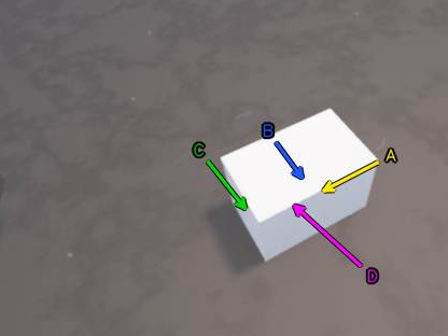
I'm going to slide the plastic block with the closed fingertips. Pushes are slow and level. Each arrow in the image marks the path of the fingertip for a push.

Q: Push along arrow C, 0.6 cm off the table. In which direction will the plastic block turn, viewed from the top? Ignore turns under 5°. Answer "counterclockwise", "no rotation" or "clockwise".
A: counterclockwise
